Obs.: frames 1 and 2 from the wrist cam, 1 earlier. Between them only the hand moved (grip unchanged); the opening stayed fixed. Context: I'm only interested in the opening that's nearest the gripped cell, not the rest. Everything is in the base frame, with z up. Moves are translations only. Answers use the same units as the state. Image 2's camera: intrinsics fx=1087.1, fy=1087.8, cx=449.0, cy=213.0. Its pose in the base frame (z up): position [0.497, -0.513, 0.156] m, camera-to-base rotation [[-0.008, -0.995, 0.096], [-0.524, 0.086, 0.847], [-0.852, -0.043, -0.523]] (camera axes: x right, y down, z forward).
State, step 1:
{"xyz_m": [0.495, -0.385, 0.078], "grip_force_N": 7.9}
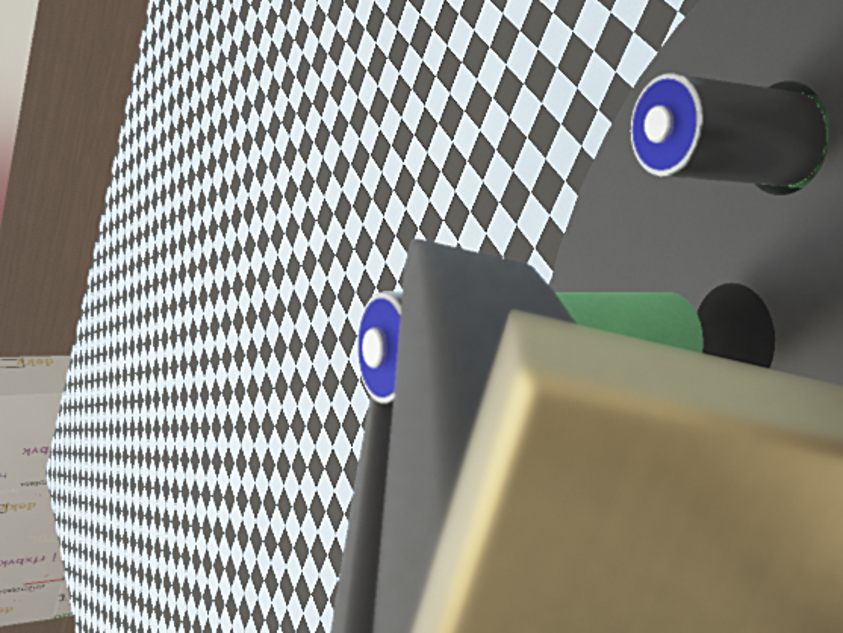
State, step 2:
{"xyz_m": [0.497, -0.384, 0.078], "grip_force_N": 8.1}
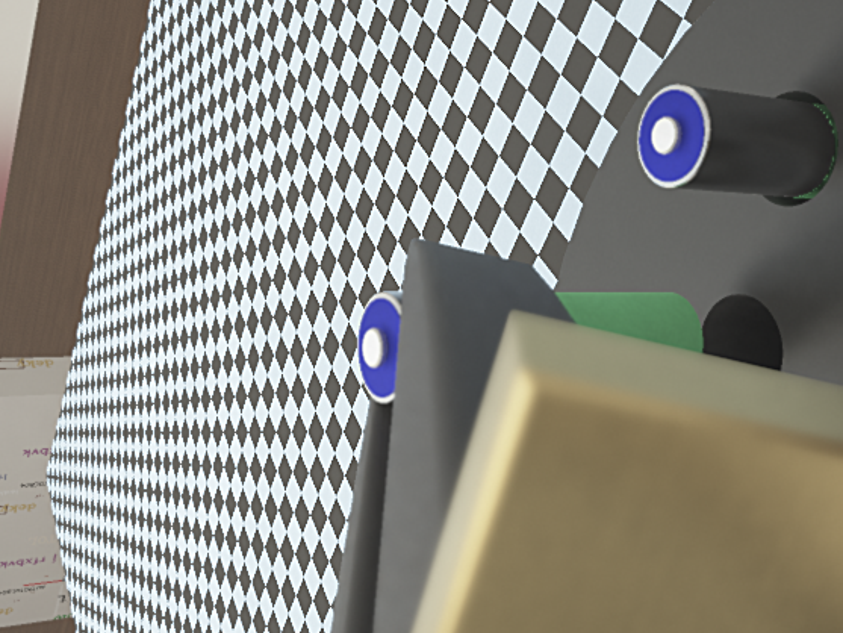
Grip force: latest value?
8.1 N
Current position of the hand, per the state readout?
[0.497, -0.384, 0.078]
